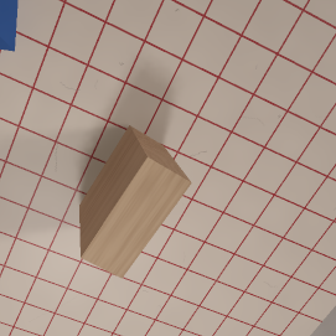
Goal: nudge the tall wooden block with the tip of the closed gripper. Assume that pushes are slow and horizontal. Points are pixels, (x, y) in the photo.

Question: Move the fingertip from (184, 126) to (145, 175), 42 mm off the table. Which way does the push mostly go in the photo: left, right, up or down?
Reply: down

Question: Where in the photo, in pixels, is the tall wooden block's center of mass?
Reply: (126, 196)

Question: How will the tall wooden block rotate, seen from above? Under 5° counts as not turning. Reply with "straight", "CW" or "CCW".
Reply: straight
